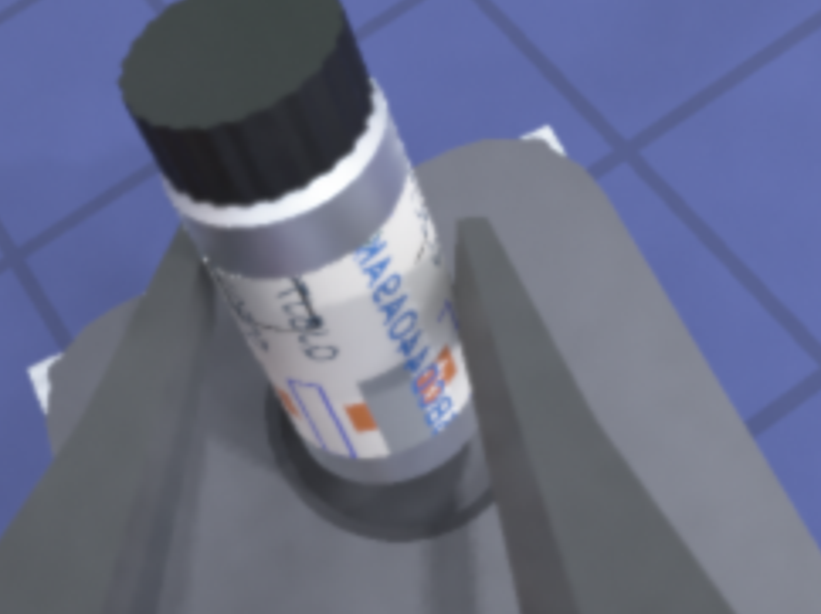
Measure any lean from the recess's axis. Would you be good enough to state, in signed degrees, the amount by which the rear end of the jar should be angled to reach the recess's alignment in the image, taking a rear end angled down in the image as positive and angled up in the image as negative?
+23°

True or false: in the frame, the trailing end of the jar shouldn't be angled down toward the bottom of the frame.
False

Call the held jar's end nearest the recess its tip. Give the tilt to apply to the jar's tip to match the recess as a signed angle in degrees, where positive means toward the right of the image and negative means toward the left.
-13°

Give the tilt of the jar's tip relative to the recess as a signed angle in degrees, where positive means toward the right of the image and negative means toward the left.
+13°

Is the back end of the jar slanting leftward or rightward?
It slants leftward.

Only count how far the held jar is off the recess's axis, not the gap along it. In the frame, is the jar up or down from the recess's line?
It's down from the line in the frame.
